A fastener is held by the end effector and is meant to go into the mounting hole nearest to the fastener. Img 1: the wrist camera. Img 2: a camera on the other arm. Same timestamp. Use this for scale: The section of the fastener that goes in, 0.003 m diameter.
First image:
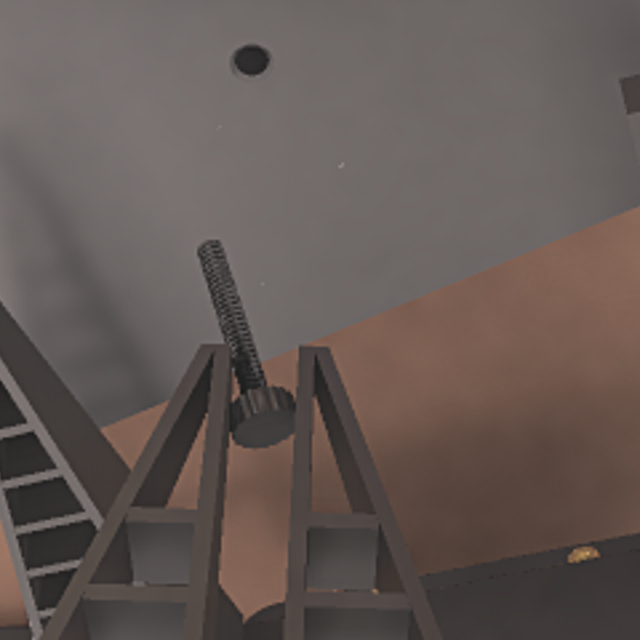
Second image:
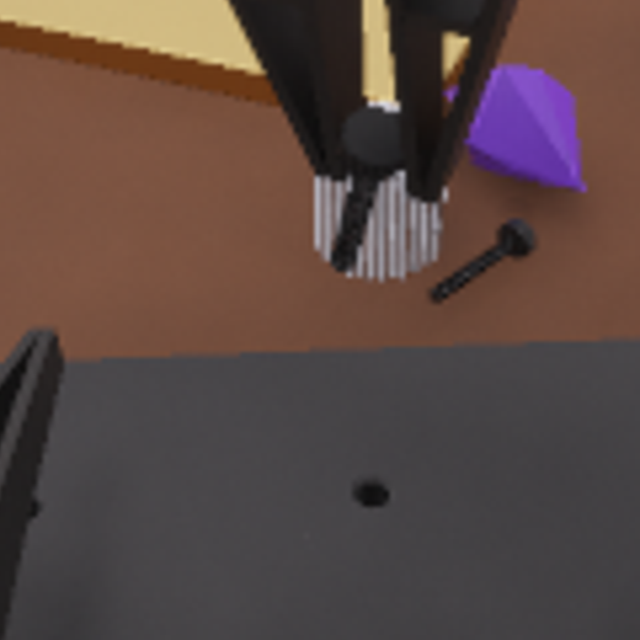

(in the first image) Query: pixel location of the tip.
(209, 247)
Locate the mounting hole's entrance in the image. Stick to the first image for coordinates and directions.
(251, 63)
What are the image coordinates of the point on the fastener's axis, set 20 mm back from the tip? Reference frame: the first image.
(256, 397)
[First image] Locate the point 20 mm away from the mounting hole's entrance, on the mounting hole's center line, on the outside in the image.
(253, 153)
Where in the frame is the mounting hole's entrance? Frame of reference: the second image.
(372, 491)
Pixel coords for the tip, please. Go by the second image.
(342, 261)
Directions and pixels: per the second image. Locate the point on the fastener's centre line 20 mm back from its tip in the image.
(371, 159)
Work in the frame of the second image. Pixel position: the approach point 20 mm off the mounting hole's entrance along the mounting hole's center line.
(377, 385)
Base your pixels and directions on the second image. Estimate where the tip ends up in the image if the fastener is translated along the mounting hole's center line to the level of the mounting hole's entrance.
(338, 479)
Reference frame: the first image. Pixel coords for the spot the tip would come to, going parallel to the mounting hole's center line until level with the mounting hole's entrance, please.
(213, 64)
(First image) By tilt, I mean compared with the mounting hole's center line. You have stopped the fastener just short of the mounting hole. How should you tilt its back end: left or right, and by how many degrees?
Left, 15°
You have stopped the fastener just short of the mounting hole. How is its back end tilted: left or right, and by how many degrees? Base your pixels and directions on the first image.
Right, 15°
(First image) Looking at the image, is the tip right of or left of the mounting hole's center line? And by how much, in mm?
Left, 4.8 mm
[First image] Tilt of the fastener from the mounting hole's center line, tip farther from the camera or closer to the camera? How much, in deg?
Closer, 13°
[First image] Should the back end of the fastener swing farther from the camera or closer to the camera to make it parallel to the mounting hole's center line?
Closer
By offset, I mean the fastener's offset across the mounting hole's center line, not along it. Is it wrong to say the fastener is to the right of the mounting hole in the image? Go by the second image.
Yes
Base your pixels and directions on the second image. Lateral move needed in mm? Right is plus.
4.5 mm
